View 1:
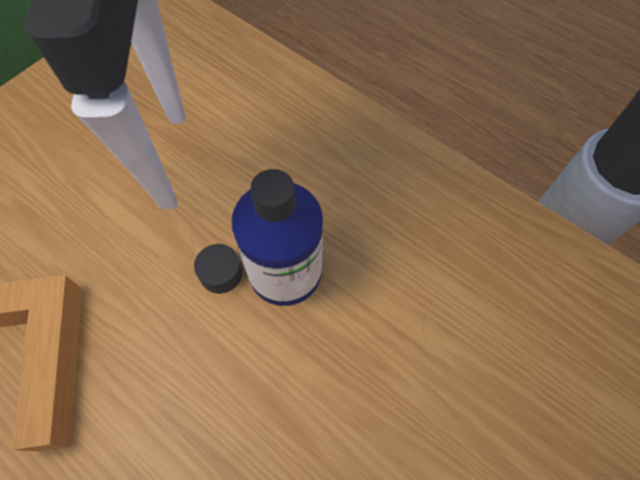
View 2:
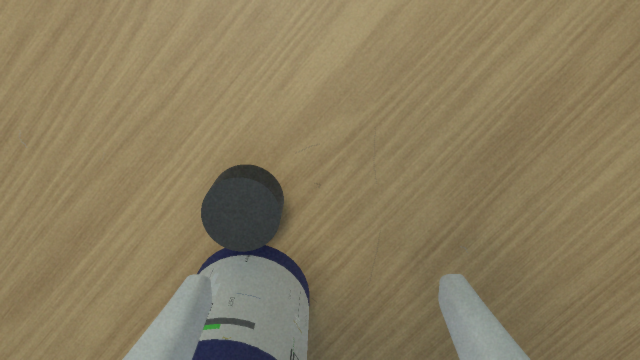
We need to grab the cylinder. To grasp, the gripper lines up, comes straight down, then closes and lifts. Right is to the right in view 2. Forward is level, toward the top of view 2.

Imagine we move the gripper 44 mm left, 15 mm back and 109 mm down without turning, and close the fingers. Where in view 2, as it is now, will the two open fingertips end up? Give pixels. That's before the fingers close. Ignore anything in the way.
(173, 206) and (304, 206)

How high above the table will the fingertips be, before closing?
9 mm

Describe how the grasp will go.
It's held firmly, and lifts cleanly.

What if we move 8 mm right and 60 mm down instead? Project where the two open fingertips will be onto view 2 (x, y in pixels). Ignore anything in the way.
(261, 215) and (425, 214)

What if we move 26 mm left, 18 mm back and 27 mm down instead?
(159, 294) and (346, 293)

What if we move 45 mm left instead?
(59, 289) and (285, 289)
